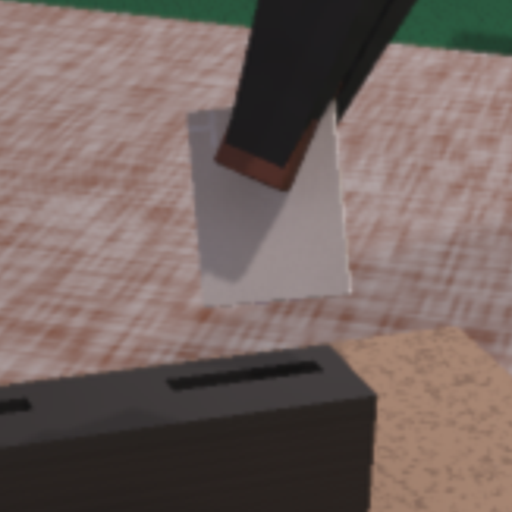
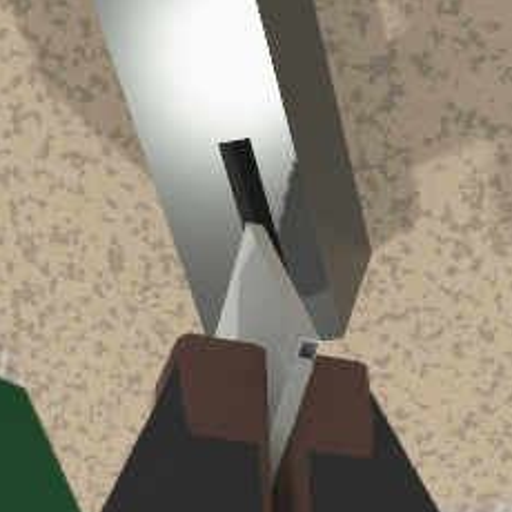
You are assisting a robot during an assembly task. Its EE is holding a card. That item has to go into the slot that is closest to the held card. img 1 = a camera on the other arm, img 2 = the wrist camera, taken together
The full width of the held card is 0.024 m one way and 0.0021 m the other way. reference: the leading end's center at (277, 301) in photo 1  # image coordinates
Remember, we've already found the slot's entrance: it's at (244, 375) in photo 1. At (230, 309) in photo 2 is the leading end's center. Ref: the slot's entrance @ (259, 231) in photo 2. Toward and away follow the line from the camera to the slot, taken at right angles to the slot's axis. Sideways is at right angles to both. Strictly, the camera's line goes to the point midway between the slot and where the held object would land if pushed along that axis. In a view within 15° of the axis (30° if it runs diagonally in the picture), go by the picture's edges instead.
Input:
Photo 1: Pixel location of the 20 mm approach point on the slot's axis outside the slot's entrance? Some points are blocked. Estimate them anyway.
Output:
(250, 262)

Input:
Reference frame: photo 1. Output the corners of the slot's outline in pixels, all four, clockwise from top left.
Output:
(164, 379), (313, 360), (324, 371), (172, 391)

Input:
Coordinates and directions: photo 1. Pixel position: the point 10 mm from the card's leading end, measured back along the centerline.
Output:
(271, 239)

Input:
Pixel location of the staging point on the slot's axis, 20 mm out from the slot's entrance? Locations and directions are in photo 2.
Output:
(220, 303)

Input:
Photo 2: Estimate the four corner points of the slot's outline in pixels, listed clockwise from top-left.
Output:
(217, 143), (249, 137), (298, 312), (269, 316)

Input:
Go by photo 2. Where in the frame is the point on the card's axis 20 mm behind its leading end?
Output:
(257, 385)

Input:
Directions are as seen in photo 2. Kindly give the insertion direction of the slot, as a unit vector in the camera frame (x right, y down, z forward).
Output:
[0.24, -0.56, 0.79]

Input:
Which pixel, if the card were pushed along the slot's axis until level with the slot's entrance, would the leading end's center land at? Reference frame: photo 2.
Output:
(255, 261)

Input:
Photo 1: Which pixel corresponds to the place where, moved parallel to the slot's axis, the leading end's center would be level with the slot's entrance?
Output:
(273, 376)

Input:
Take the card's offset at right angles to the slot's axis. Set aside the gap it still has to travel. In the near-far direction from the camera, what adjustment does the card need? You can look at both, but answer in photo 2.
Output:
Move it nearer the camera.

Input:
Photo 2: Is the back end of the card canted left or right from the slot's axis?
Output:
Right

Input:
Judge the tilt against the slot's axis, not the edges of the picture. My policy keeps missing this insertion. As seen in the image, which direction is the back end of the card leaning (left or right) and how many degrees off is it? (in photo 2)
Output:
Right, 19.4 degrees

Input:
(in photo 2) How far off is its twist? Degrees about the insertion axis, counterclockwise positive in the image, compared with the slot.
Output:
-31.0

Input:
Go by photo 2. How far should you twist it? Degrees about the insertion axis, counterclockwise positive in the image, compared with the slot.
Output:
+31.0

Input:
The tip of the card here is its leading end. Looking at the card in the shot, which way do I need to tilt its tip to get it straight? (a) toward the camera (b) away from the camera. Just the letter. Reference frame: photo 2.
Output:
a

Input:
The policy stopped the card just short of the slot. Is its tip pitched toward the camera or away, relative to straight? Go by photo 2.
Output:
Its tip is pitched away from the camera.

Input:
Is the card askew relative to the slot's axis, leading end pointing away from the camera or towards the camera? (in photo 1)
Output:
Towards

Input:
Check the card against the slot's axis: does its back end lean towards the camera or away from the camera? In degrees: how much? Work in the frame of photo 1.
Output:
23.4 degrees away
